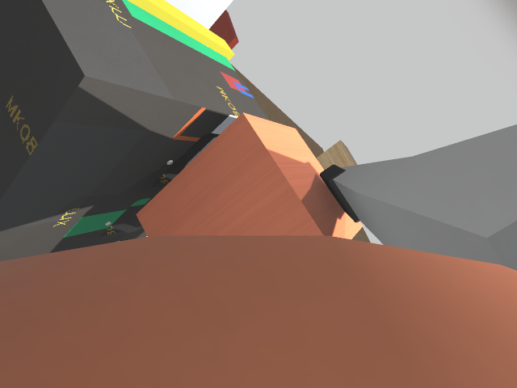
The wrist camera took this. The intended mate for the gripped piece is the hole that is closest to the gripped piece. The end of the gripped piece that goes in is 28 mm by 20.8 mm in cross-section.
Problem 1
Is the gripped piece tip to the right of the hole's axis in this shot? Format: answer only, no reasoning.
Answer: Yes

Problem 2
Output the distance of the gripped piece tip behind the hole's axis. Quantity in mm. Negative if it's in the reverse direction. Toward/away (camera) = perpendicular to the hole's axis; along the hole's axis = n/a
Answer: -3.4

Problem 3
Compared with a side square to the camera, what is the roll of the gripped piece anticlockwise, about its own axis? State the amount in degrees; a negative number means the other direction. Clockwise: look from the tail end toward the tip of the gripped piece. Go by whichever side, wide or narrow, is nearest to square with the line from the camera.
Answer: 29

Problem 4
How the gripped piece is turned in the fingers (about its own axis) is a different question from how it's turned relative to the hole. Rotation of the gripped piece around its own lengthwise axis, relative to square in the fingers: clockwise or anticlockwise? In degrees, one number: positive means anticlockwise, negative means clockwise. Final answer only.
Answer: 18

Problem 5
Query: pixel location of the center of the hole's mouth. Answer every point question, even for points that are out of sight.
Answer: [197, 162]

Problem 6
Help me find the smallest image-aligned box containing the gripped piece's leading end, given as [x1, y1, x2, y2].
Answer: [186, 137, 232, 163]

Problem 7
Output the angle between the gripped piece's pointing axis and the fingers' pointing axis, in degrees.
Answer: 69°

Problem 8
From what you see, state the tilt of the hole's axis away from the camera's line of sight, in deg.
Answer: 69°

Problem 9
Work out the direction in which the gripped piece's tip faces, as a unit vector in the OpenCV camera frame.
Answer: [-0.52, -0.83, 0.19]

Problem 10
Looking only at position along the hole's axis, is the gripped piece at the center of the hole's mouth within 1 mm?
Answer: Yes

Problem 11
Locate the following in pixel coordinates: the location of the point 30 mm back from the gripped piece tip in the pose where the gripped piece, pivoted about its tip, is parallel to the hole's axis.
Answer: [254, 222]

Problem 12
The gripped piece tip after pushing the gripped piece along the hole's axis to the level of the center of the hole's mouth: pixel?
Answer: [209, 150]
